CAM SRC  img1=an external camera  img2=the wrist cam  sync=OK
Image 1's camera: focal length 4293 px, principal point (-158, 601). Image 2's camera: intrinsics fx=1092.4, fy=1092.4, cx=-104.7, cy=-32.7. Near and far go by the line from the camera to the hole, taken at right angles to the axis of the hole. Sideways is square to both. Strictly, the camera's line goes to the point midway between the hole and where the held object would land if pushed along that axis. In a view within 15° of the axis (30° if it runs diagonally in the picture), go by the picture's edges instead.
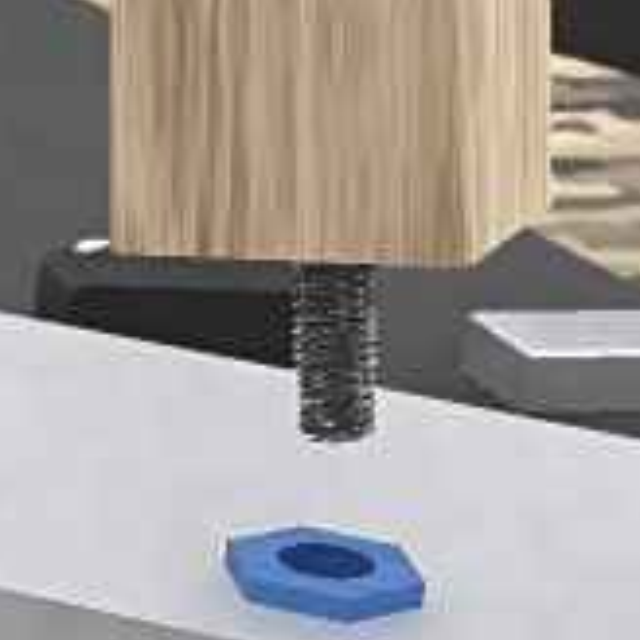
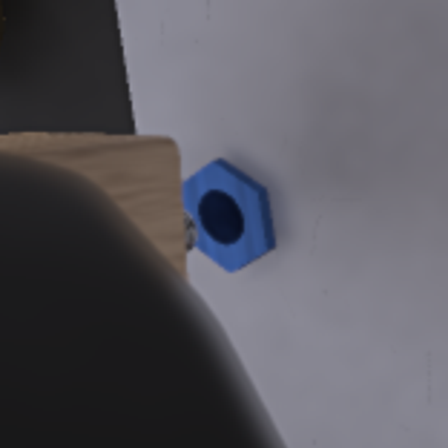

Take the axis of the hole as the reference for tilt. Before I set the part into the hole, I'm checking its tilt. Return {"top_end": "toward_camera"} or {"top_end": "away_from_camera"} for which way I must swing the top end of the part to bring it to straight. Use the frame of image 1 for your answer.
{"top_end": "toward_camera"}

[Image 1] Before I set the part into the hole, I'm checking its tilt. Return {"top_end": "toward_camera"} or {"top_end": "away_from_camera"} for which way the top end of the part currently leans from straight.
{"top_end": "away_from_camera"}

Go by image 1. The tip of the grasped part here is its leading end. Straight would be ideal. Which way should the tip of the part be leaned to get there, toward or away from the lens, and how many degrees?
Away from the lens, 4°

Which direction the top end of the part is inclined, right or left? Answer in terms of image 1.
It is inclined to the left.

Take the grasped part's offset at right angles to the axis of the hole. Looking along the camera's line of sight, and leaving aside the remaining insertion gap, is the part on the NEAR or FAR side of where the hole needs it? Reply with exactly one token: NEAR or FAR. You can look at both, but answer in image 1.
FAR

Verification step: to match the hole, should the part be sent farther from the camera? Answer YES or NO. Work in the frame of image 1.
NO

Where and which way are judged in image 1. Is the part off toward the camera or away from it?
away
